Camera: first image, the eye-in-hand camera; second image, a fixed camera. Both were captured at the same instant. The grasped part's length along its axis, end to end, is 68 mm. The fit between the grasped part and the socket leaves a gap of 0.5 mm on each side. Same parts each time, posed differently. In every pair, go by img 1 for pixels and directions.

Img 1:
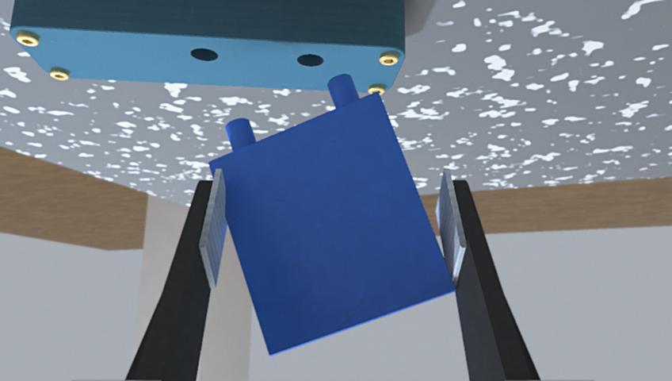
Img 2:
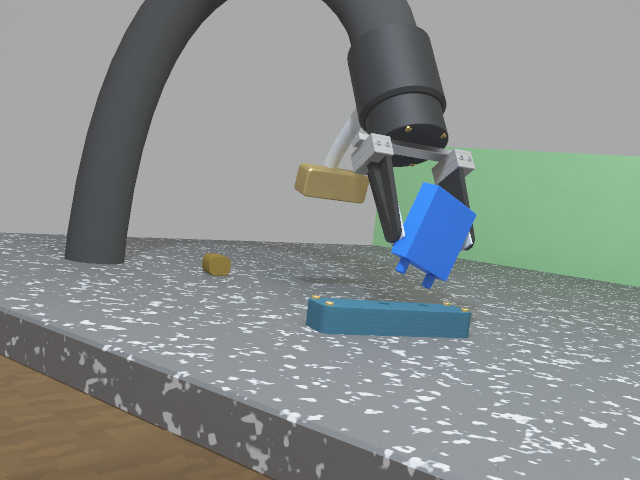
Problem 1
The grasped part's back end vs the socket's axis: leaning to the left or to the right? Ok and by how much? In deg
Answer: Right, 20 degrees
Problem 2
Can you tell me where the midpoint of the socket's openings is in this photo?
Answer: (257, 57)

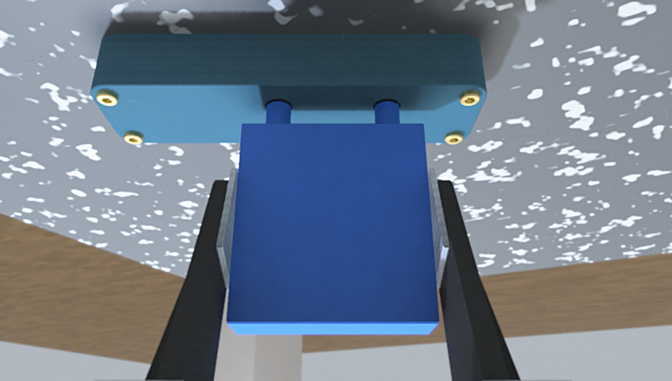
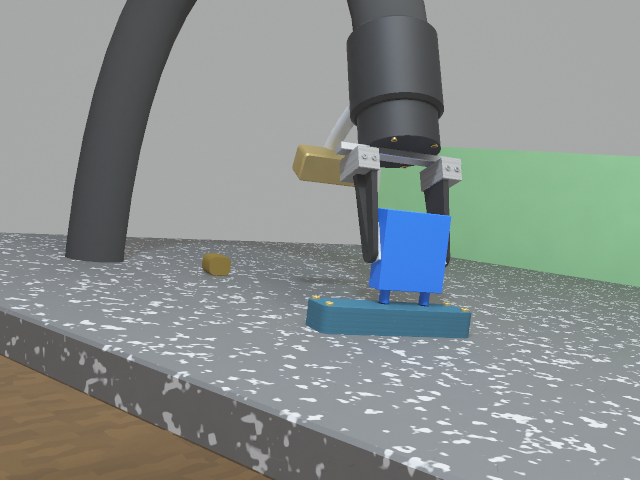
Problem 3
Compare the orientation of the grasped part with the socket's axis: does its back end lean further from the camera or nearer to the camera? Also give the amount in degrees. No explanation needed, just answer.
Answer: 0 degrees
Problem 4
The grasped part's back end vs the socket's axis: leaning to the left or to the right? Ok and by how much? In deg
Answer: 0 degrees
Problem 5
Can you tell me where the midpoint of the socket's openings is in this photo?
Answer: (332, 106)

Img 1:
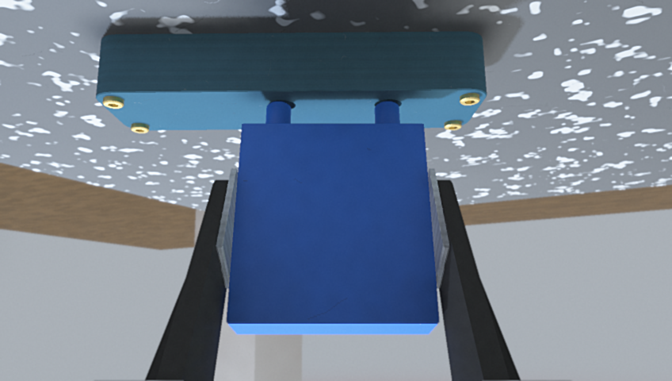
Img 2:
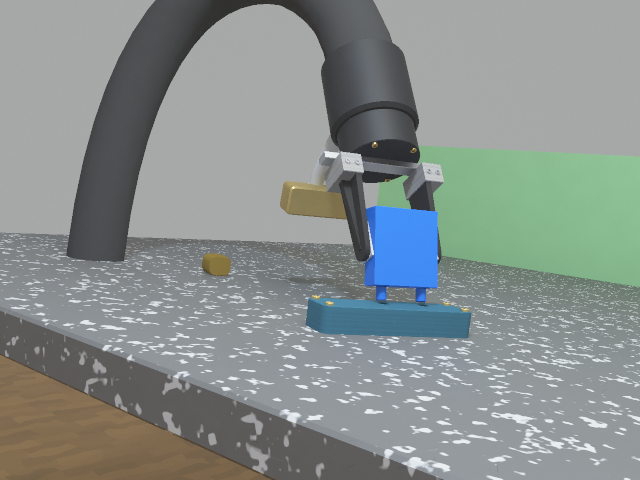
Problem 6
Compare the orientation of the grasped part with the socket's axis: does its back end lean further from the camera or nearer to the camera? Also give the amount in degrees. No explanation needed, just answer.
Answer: Nearer, 12 degrees
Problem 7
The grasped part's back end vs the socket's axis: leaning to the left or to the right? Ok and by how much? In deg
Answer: 0 degrees
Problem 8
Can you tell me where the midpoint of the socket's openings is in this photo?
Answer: (335, 104)
